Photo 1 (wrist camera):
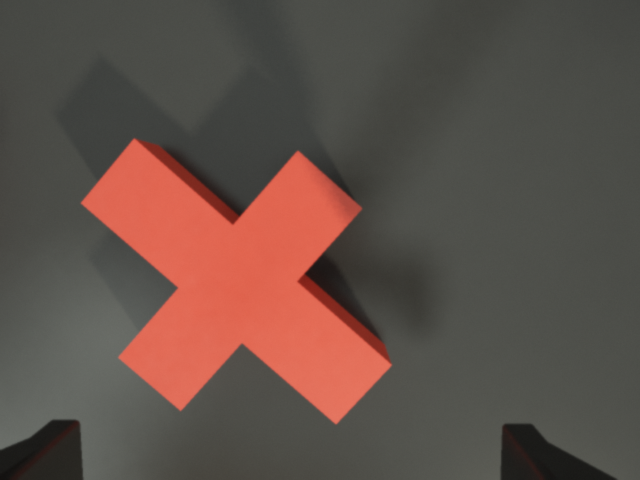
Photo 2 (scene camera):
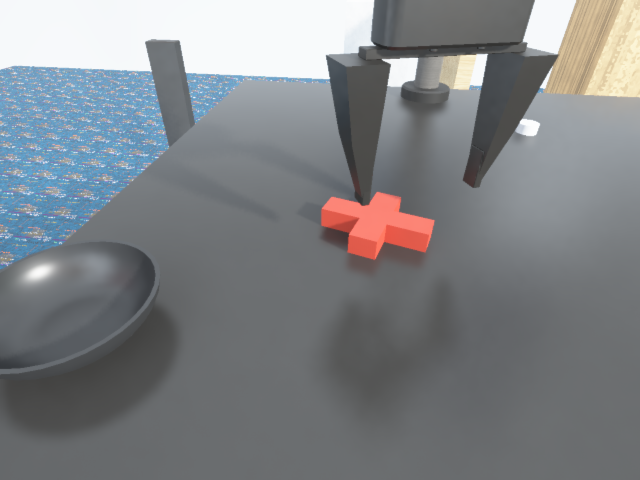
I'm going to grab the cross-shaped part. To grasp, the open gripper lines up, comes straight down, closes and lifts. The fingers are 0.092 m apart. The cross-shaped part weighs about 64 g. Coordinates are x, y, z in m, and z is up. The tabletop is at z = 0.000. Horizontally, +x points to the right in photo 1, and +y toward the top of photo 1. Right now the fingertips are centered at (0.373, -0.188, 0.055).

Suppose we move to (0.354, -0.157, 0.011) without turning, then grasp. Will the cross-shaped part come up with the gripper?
Yes.

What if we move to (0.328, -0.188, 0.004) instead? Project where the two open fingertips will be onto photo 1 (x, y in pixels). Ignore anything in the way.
(30, 366) and (307, 368)

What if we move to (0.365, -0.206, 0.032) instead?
(103, 468) and (440, 472)

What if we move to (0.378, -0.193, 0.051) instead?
(117, 465) and (517, 470)
